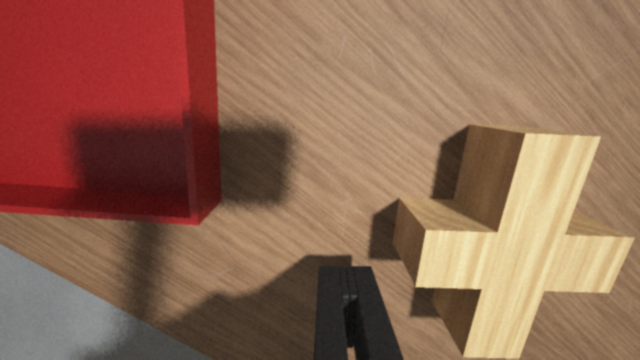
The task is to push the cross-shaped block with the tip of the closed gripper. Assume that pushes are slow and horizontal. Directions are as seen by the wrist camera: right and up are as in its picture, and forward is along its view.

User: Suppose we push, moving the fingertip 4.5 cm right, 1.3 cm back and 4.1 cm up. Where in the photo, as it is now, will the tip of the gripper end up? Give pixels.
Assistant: (483, 185)

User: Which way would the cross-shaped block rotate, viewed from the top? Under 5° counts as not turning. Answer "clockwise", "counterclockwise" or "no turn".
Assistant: clockwise

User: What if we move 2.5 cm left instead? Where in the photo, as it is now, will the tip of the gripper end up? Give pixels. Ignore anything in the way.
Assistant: (280, 291)

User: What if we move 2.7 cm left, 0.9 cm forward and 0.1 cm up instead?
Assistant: (278, 278)

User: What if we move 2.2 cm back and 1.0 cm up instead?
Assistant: (351, 289)

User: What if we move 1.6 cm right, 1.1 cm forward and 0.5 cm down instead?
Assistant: (379, 292)

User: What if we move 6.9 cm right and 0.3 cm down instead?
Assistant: (524, 300)
